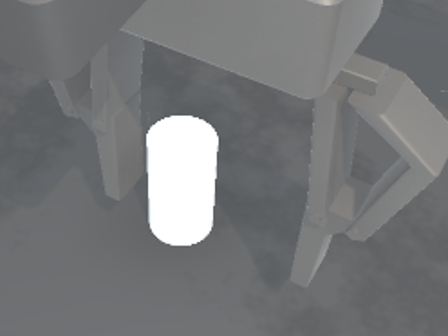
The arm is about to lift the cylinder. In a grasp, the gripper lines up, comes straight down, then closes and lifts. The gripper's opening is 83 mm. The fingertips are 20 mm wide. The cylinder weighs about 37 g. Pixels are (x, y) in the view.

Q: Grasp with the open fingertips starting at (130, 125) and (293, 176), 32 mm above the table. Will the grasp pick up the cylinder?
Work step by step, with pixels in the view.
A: Way in: clear.
The fingers overlap it by 22 mm from their tips.
They only catch its edge, so the first finger pushes it aside.
Answer: No.
